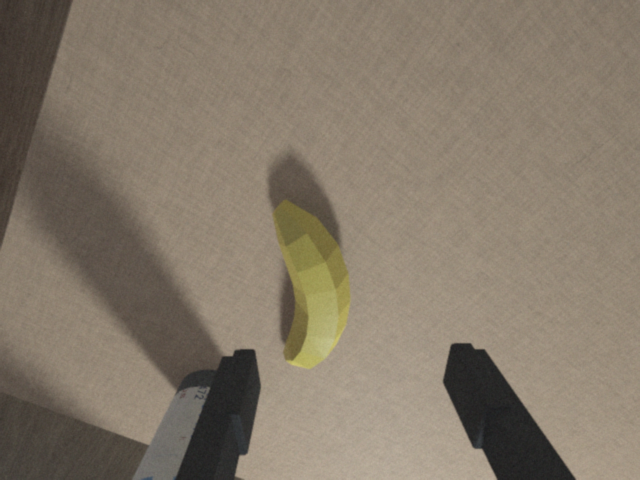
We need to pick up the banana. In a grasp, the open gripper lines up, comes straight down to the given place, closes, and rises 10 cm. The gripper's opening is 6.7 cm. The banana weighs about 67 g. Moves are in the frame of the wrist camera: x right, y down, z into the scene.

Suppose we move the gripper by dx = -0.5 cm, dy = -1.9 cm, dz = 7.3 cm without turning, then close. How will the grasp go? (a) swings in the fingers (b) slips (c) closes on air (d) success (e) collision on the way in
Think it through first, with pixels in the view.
Open fingertips: [275, 283] and [384, 280]
Their height above the table: 1.1 cm
Way in: clear.
The fingers overlap it by 1.9 cm from their tips.
Width at the pads: 3.4 cm
Once gripped, the pads press on it head-on.
Weight: about 67 g
Center of mass: [314, 299], 1.4 cm horizontally from the middle of where it's gripped
The pads can hold that.
Answer: d

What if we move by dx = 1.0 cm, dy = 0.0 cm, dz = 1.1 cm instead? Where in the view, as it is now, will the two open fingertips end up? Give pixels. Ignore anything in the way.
[289, 355] and [457, 350]
